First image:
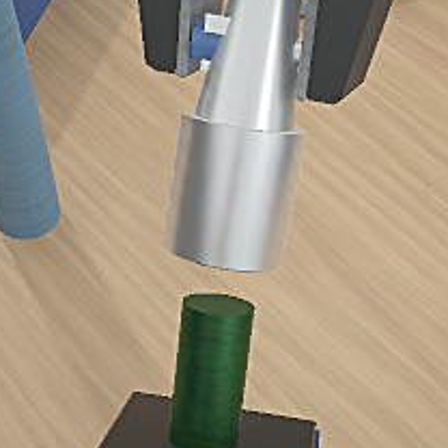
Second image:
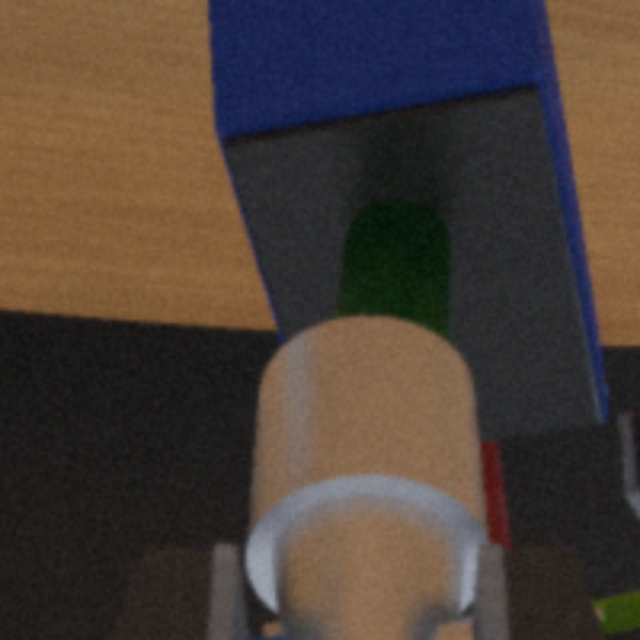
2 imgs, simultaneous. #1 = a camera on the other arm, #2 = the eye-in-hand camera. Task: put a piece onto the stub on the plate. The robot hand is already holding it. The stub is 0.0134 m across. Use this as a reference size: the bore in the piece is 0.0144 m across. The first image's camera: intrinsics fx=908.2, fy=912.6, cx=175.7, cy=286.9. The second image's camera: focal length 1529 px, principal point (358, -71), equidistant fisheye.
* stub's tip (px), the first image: (218, 303)
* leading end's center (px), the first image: (221, 252)
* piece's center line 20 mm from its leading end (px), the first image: (240, 145)
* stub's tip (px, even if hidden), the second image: (388, 379)
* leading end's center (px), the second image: (367, 399)
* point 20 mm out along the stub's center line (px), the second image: (379, 500)
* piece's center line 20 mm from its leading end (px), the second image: (368, 530)
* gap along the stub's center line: 8.5 mm
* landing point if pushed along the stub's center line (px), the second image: (371, 350)
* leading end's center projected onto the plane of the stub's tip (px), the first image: (216, 296)

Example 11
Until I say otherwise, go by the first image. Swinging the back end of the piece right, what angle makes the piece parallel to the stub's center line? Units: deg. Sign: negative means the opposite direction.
-3

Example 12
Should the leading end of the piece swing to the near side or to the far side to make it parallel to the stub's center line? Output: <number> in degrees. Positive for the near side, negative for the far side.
1

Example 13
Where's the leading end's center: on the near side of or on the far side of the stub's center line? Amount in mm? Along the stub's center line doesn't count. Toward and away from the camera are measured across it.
4.4 mm to the far side
